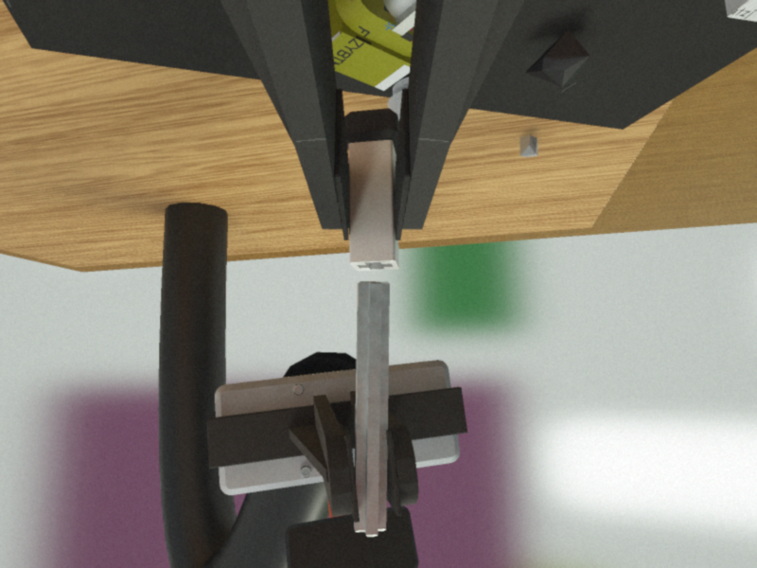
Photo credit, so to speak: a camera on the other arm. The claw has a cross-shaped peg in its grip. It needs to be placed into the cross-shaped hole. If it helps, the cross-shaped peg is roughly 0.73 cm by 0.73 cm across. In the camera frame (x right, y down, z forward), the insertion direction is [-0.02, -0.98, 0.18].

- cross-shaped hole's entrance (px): (375, 266)
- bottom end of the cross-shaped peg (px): (373, 281)
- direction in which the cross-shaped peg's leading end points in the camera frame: [0.02, -1.00, 0.00]
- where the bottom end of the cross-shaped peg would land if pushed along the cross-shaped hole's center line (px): (373, 263)
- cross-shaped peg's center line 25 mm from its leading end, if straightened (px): (375, 390)
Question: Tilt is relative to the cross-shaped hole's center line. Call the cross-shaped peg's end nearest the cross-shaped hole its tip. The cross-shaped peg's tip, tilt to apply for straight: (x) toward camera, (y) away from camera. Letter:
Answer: y
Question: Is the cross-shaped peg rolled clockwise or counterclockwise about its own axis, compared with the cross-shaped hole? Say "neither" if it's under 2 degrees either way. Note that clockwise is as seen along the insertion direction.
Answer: clockwise
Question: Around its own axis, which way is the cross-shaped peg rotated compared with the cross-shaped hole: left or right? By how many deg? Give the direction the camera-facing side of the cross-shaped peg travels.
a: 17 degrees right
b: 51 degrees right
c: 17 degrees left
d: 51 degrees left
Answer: a
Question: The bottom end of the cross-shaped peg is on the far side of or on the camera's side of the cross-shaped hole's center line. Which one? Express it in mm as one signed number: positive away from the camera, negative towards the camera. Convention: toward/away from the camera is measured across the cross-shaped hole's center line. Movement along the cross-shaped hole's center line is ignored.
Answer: -3.3
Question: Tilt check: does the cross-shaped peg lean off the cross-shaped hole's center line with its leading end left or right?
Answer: right
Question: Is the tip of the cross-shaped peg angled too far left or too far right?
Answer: Too far right
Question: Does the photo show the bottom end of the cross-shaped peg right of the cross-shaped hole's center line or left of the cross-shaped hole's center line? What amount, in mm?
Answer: 0.4 mm left
